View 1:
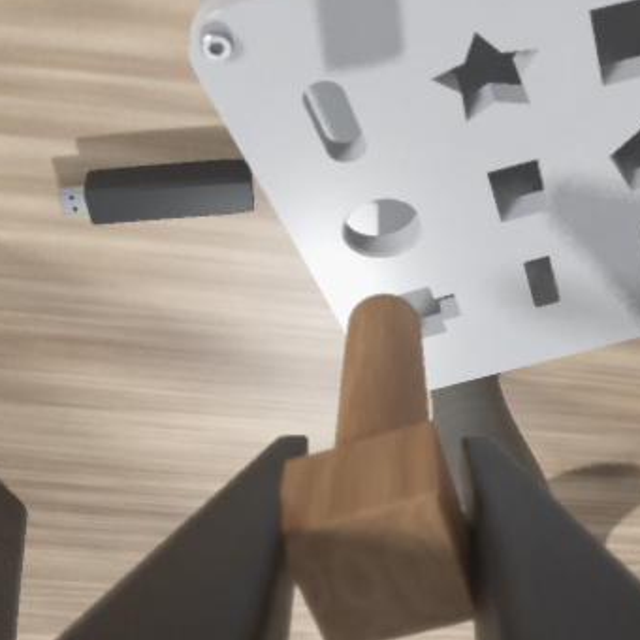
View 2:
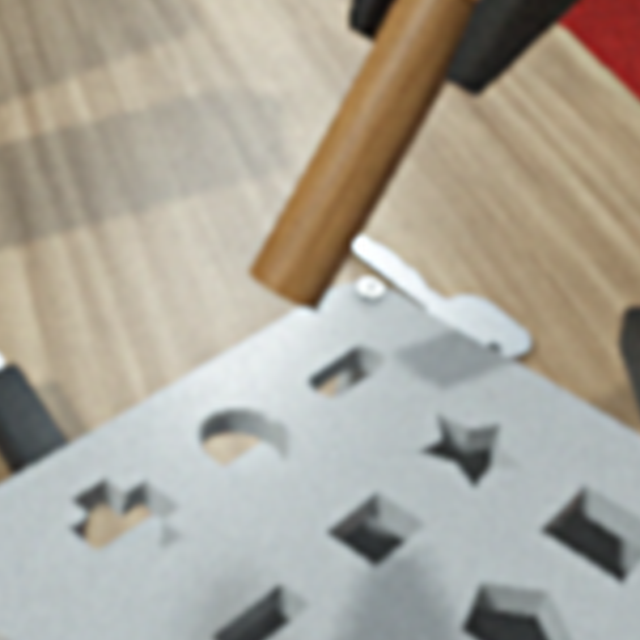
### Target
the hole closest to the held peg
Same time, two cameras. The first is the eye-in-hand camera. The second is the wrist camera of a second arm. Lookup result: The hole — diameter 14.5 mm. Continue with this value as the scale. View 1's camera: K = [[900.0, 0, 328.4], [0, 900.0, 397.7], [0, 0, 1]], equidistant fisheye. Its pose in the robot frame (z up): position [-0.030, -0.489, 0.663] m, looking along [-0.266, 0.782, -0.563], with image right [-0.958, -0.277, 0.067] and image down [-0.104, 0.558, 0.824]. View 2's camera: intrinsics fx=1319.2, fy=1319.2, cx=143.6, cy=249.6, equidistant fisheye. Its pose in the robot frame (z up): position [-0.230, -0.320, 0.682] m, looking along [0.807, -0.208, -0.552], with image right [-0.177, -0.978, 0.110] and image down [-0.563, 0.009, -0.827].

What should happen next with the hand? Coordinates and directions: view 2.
Tilt the held peg's rear end 17.6 deg to the left and 23.8 deg nearer to the camera, pivoting on its tip. Shift the held peg 0.9 mm to the left and 4.4 mm nearer to the camera. Then slide it straight in.
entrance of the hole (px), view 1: (383, 229)
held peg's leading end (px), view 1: (383, 327)
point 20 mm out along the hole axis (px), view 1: (395, 310)
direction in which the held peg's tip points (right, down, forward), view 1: [0.06, -0.46, 0.89]
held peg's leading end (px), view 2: (283, 291)
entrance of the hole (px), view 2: (246, 438)
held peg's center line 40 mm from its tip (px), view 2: (413, 57)
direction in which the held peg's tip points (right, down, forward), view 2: [-0.47, 0.86, 0.20]
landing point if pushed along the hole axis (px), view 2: (255, 422)
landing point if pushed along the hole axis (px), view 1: (368, 217)
